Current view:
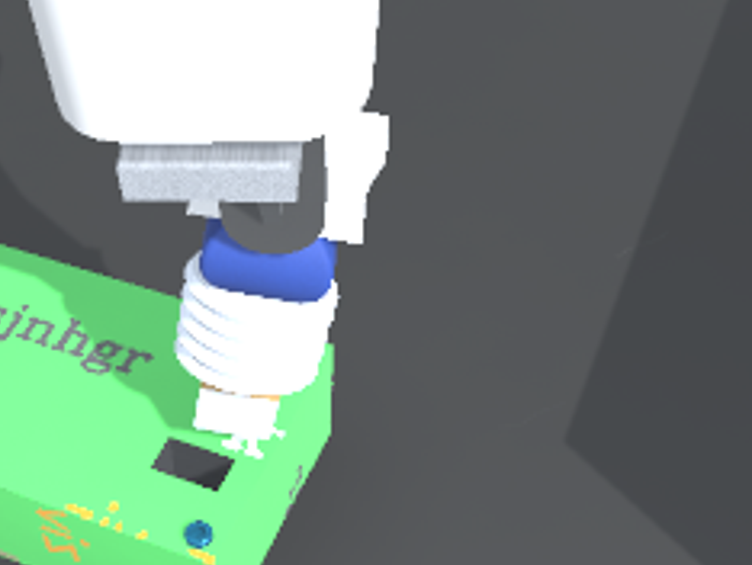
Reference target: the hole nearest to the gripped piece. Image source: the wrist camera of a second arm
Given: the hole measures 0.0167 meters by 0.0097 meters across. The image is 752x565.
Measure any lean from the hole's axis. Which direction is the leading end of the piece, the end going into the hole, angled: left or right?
left

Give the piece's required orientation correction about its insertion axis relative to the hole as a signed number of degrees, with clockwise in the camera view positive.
18°

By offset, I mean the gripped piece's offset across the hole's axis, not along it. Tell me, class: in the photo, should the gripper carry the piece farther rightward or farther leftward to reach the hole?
It should carry it farther leftward.

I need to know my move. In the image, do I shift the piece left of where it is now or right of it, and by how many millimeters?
Left of it, 9.8 mm

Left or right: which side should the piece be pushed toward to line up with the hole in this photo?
left

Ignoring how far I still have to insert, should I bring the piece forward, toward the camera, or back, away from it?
I should bring it forward.

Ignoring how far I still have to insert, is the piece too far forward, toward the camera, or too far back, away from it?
It's too far back.
